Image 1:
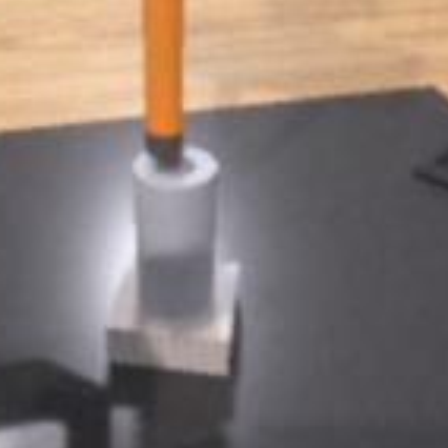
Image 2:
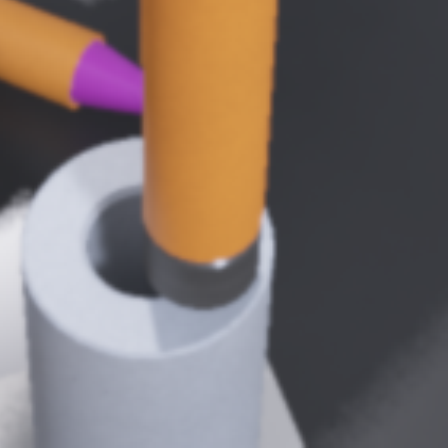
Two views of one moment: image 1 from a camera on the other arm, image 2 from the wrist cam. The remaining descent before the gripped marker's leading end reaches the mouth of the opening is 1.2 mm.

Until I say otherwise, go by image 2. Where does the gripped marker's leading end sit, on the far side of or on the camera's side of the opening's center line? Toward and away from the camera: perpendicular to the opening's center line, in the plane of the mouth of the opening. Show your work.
Image 2: lower end at [201, 263], opening at [146, 240]
Image 1: lower end at [164, 152], opening at [175, 165]
Let g be the gap along the axis, d the offset away from image 2's camera, and s the offset to the right in image 2
s ≈ 5.6 mm
In image 2 it looks -2.2 mm out along the axis: 0.57 g + 0.82 d - 0.02 s = -2.2
In image 1 it looks 3.8 mm out along the axis: 0.87 g - 0.43 d + 0.24 s = 3.8
Solving: g = 1.2 mm, d = -3.4 mm
Final answer: Camera's side

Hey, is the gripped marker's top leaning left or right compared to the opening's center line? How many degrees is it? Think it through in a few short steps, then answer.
Lower end at [201, 263]
30 mm back along its center line: [207, 68]
If it were straight, that would be at [207, 68]
The difference has a component of 0.0 px left
At about 11.02 px/mm, that's 0.0 / 11.02 = 0.0 mm
Its top leans asin(0.0 / 30) = 0° that way
Final answer: 0 deg
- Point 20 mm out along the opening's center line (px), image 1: [174, 105]
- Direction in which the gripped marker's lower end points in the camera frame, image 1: [0.01, 0.86, 0.50]
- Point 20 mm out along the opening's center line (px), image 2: [146, 116]
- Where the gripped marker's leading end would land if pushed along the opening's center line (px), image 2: [201, 270]
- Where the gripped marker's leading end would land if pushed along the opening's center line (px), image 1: [164, 156]
